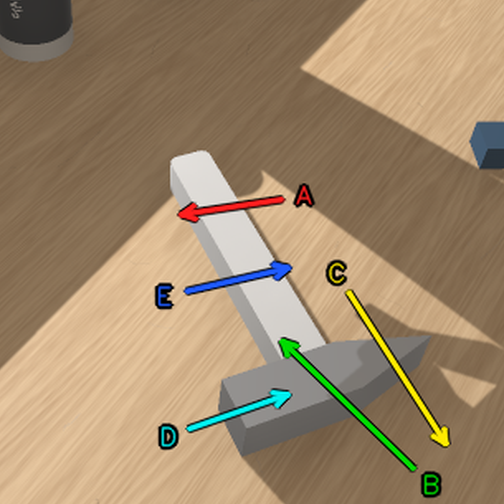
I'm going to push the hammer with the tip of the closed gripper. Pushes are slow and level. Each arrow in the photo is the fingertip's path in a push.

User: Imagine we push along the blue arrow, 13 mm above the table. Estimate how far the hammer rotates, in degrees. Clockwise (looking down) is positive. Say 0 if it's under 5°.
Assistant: 28
